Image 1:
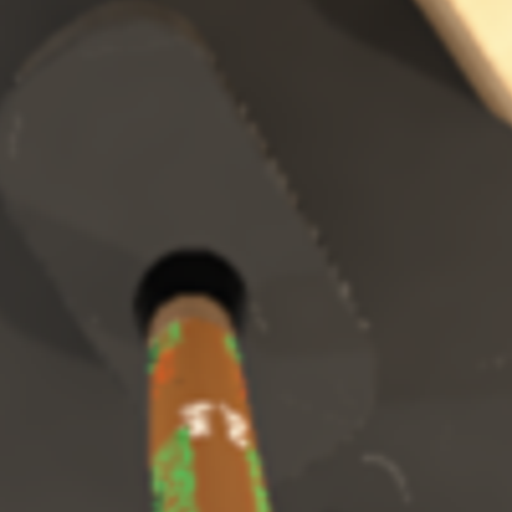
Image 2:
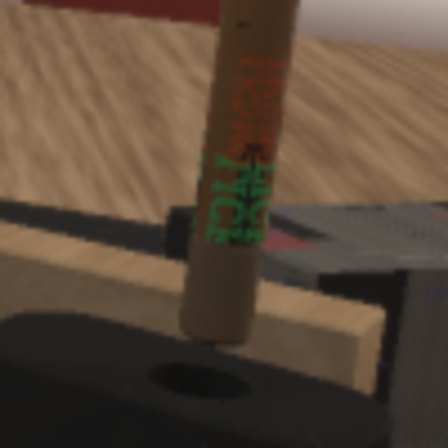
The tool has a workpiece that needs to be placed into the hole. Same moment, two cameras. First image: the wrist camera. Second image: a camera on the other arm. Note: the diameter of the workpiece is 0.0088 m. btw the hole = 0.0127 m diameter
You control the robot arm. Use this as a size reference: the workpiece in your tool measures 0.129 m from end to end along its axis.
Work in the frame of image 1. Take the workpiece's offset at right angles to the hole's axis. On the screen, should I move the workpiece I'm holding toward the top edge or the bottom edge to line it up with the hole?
top

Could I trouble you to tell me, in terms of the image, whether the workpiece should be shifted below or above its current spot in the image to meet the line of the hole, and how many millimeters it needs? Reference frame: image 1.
Above, 2.0 mm

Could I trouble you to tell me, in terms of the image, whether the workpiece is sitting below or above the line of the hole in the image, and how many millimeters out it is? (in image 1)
Below, 2.0 mm
